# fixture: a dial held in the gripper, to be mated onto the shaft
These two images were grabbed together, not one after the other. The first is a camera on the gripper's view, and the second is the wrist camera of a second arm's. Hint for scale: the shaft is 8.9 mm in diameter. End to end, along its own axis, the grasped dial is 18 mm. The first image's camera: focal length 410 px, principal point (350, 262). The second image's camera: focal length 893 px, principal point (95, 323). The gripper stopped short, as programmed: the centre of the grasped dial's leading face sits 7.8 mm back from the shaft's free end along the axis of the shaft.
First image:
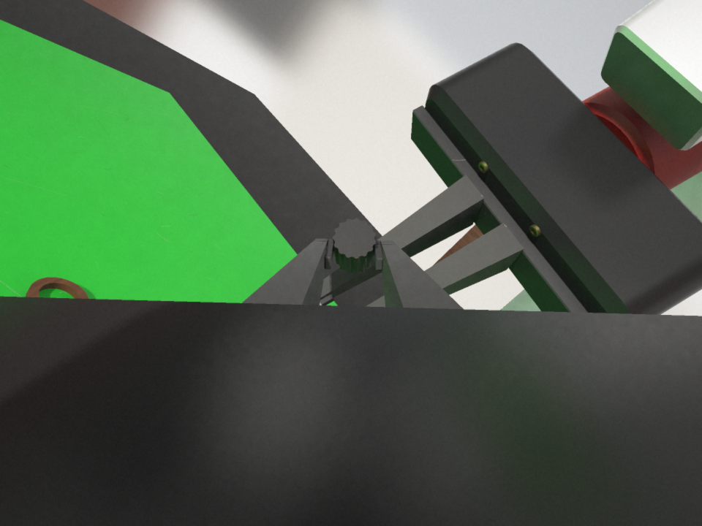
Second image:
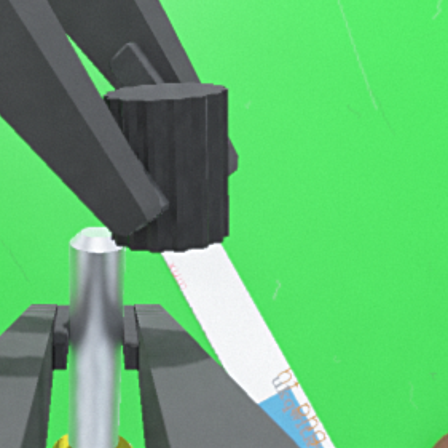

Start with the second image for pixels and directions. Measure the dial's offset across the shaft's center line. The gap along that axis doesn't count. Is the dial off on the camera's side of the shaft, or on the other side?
the camera's side
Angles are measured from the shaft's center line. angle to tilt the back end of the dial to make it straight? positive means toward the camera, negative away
+3°
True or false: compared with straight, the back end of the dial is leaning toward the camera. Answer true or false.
false
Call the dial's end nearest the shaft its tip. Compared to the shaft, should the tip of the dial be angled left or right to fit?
Left.
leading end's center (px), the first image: (354, 255)
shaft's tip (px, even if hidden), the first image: (311, 309)
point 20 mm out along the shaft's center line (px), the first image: (306, 291)
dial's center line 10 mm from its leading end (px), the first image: (354, 246)
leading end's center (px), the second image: (169, 235)
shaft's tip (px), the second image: (97, 232)
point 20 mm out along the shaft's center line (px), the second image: (100, 103)
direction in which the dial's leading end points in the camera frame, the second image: [0.06, 0.93, 0.37]
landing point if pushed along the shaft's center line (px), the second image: (166, 291)
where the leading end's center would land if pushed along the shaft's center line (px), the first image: (353, 263)
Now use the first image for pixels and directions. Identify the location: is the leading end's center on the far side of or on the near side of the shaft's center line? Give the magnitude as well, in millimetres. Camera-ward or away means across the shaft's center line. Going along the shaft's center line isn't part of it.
17.6 mm to the far side
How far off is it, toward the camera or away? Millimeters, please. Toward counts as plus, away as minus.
-17.6 mm
